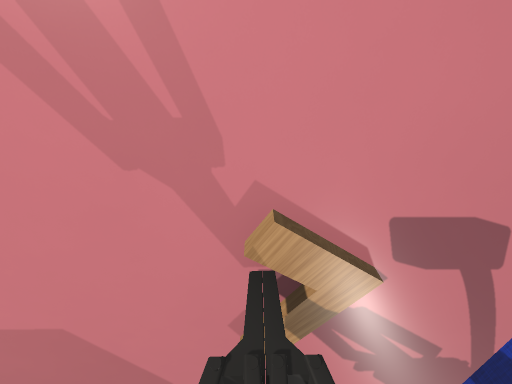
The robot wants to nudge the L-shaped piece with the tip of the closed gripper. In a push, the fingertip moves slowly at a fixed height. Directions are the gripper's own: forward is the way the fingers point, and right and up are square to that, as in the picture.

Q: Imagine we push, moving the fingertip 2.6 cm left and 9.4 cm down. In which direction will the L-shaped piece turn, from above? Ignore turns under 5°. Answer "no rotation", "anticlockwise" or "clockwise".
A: no rotation

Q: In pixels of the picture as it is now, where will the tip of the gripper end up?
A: [233, 352]

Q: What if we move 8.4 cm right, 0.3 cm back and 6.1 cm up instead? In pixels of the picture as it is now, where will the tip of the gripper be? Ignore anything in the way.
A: [441, 188]
